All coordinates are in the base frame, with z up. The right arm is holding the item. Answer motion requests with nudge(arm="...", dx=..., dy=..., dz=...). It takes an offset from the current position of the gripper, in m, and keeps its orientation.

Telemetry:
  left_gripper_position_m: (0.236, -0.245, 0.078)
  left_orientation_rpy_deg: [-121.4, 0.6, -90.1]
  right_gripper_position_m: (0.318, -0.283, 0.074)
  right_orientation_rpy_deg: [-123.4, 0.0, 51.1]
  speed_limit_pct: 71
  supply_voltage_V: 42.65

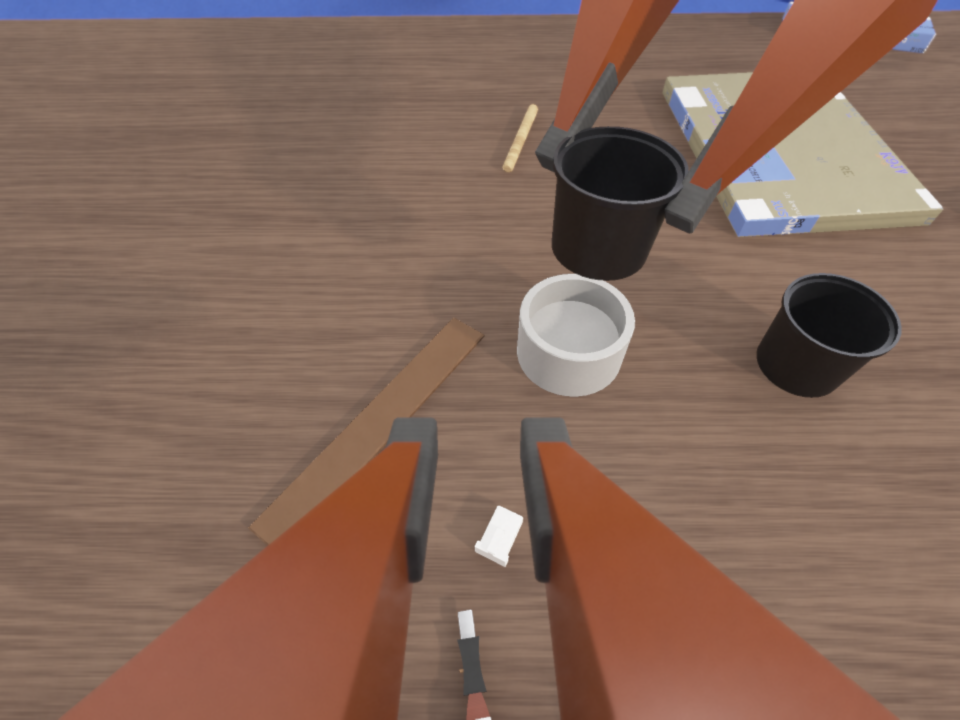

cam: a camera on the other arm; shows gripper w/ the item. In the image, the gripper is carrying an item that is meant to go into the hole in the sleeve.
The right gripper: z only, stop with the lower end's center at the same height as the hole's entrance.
nudge(arm="right", dx=0.000, dy=0.000, dz=-0.027)
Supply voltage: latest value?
42.65 V
